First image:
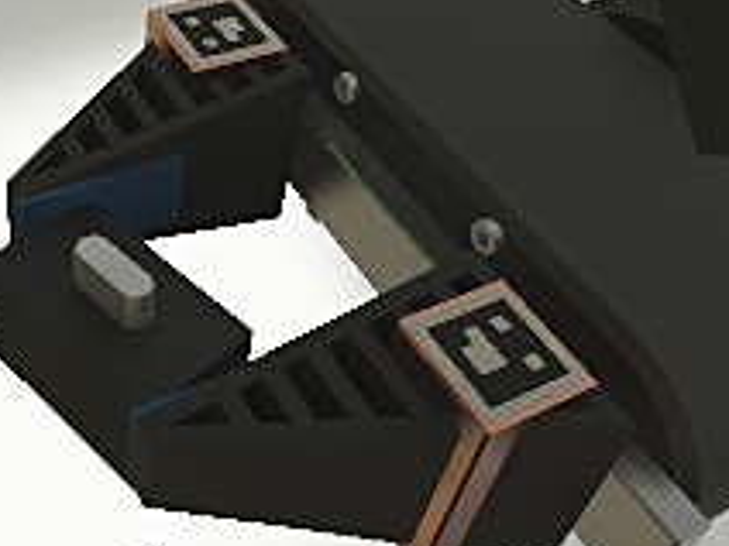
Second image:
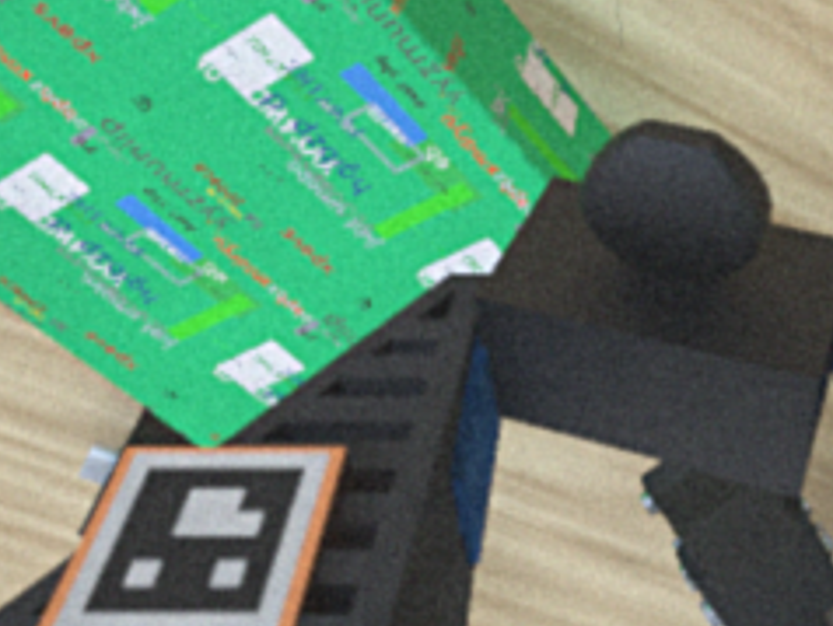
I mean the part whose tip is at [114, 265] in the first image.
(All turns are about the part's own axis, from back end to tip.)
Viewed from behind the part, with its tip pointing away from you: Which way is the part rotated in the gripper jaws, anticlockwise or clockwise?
clockwise
